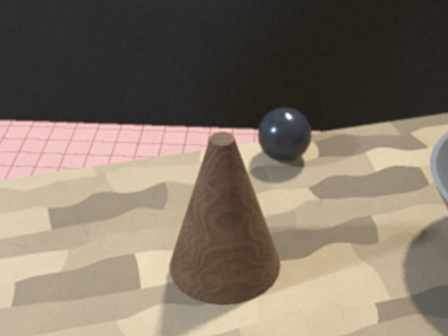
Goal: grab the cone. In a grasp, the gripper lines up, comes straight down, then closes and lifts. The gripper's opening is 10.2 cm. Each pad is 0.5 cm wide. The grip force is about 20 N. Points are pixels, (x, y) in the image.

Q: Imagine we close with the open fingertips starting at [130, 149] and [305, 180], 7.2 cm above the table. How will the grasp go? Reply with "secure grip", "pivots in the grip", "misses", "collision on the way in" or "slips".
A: secure grip
